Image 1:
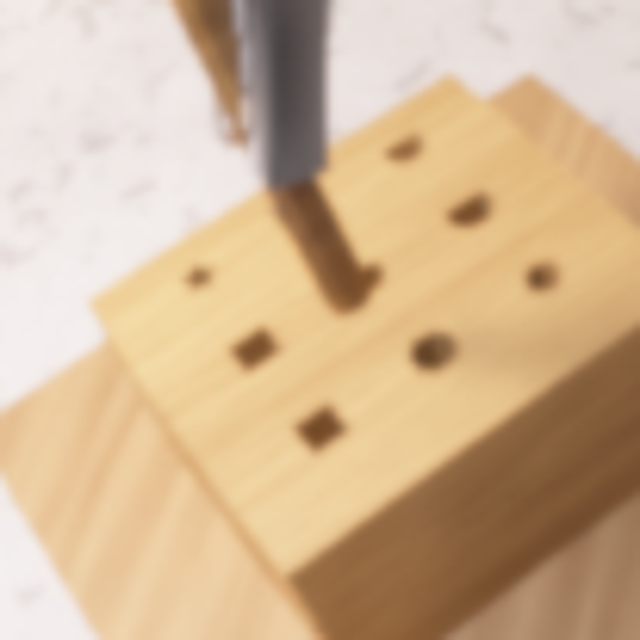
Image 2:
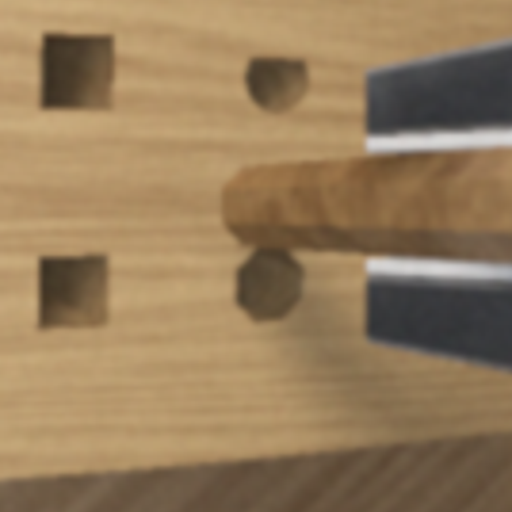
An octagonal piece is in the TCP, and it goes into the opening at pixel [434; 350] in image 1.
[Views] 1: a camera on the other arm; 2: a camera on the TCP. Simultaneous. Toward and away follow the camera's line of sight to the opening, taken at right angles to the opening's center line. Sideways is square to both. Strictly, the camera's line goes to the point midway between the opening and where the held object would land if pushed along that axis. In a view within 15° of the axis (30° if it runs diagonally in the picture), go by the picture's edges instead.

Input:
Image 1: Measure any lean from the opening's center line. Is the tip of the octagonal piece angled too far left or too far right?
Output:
Too far right
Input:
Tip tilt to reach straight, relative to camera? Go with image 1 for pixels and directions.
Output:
4° away from the camera.
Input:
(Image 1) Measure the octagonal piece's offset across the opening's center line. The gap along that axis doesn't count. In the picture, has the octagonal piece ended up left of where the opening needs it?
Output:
Yes
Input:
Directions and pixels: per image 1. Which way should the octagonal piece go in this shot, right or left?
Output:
It should go right.
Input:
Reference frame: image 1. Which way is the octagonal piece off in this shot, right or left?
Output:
It's off to the left.
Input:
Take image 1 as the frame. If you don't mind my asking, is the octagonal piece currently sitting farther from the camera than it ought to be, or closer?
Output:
farther
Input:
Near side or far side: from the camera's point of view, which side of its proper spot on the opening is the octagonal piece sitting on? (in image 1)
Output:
Far side
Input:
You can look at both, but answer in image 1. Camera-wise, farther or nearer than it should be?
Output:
Farther
